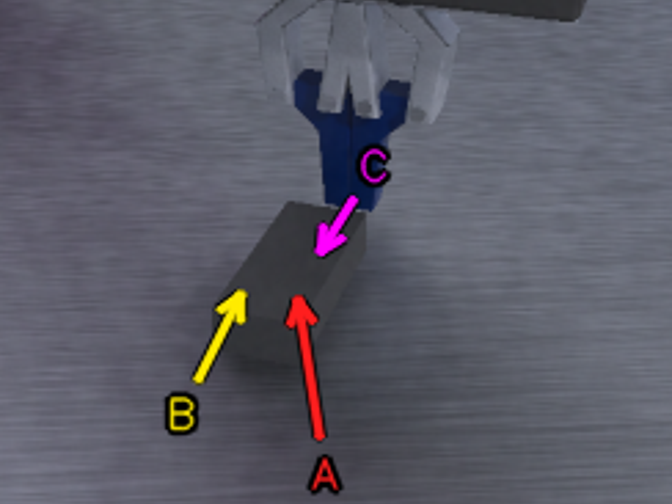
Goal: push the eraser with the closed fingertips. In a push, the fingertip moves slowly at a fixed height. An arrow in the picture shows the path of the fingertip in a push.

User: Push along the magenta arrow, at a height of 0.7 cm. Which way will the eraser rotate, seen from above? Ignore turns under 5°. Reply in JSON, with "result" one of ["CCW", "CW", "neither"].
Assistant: {"result": "neither"}
